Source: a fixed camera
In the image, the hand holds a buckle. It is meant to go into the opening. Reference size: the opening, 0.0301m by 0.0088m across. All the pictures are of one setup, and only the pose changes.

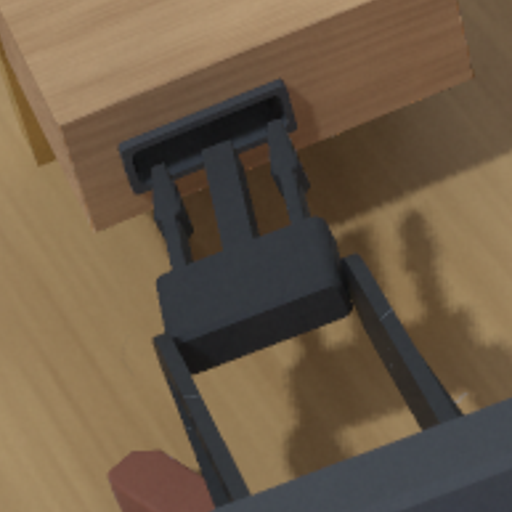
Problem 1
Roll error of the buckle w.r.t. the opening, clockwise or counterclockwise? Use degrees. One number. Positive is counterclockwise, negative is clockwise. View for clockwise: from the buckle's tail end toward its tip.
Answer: 8
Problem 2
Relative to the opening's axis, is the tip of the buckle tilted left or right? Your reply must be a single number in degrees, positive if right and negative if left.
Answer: 11

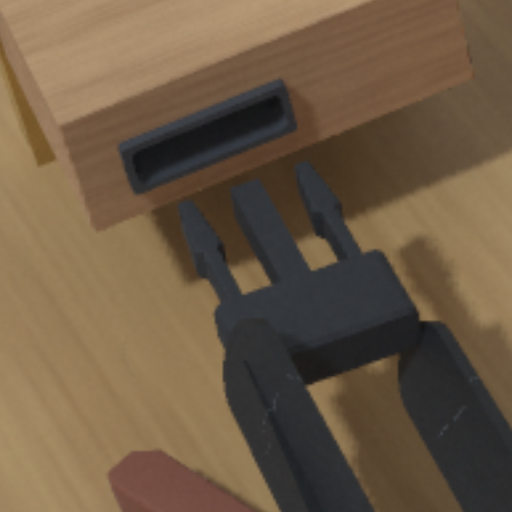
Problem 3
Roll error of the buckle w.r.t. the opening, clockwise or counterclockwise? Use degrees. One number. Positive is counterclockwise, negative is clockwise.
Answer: -5
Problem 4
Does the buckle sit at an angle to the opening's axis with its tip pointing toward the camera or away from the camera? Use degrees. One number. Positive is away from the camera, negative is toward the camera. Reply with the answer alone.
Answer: 0

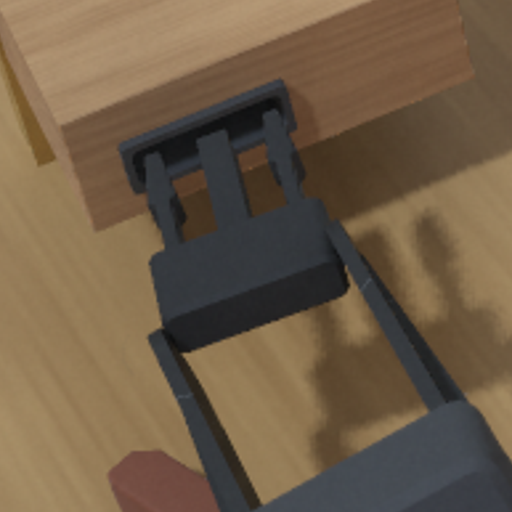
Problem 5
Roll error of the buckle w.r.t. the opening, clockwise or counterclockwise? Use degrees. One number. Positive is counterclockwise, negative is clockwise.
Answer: 5
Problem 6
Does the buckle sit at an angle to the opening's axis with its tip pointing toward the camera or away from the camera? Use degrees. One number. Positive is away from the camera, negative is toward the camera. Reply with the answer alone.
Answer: 6
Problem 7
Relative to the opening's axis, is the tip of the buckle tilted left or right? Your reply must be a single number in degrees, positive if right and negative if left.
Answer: 9

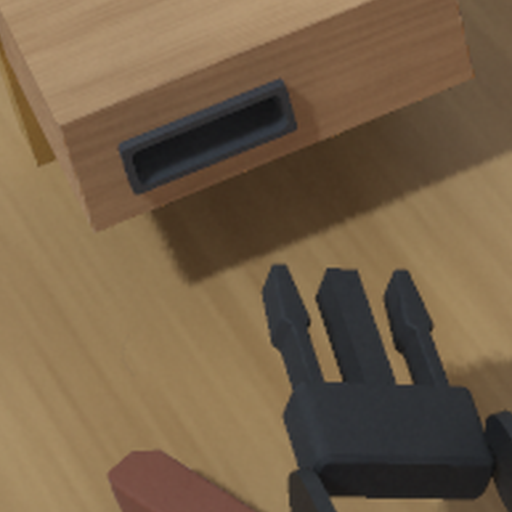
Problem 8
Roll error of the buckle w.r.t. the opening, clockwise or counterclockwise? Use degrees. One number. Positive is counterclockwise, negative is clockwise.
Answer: -28
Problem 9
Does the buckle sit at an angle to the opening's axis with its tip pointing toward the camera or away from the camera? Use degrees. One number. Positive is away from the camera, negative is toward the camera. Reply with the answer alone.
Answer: -2
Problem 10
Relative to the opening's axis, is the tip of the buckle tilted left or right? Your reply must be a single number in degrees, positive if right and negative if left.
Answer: 8

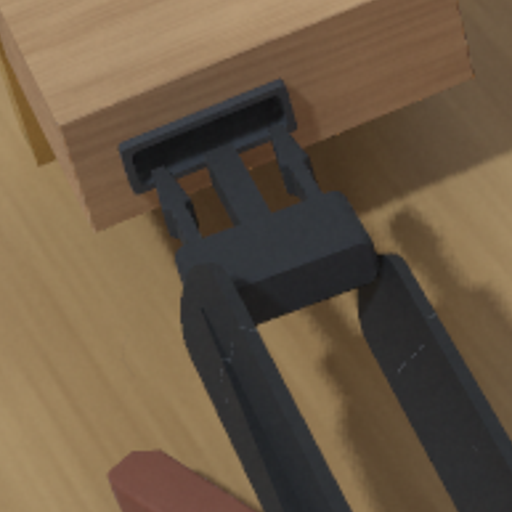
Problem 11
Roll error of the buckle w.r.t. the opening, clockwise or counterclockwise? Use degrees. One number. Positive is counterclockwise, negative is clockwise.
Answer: -1
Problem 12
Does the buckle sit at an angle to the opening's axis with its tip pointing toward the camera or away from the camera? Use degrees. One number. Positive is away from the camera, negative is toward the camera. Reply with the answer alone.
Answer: 10
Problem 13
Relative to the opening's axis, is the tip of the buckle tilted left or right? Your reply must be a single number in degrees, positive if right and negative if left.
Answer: 0

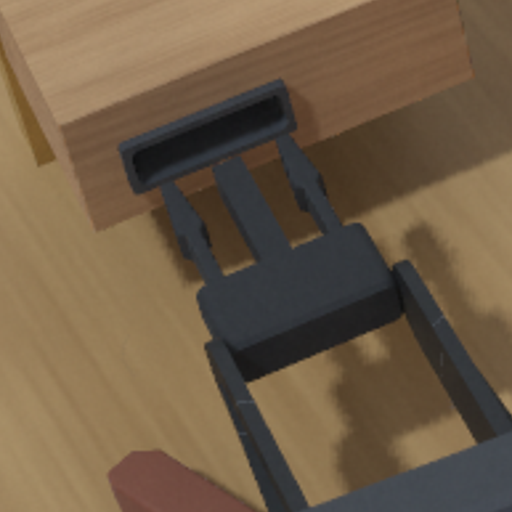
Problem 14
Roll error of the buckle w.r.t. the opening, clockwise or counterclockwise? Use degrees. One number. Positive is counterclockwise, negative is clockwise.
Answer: 0
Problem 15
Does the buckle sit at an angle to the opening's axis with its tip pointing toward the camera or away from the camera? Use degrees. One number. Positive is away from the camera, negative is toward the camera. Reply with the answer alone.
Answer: 0
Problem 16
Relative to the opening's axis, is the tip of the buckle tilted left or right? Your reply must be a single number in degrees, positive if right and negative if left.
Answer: 0

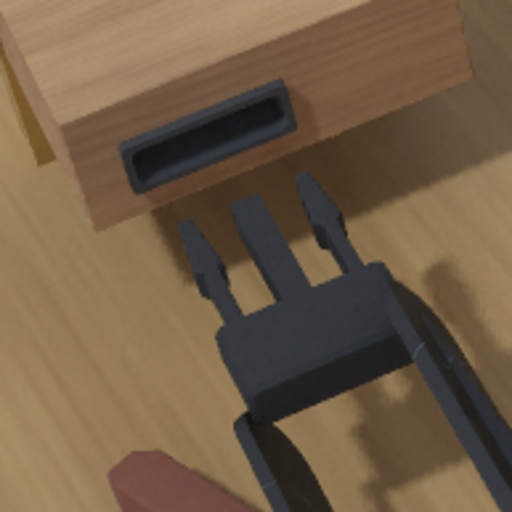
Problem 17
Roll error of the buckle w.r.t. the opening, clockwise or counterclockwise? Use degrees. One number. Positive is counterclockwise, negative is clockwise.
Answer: 0
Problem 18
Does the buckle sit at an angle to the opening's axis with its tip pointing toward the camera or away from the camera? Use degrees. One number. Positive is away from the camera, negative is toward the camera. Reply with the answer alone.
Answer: 0
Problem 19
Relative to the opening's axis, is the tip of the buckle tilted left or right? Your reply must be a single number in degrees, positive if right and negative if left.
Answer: 0

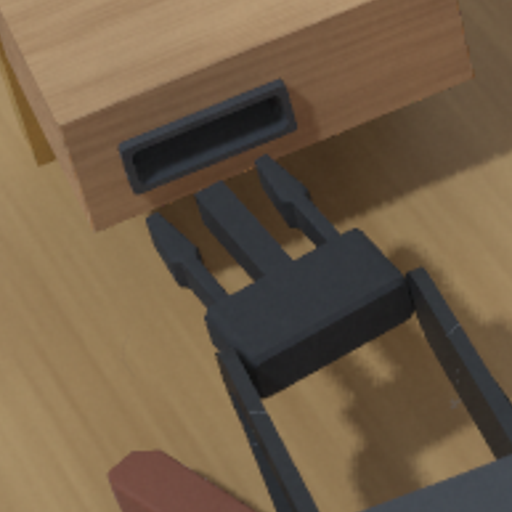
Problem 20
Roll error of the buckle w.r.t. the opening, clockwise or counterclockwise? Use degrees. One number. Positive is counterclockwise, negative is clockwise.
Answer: 0
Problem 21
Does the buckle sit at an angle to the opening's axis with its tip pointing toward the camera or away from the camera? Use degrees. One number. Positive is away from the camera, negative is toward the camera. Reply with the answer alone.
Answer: 0
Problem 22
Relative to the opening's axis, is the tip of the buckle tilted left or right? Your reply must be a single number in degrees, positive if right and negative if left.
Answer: -9
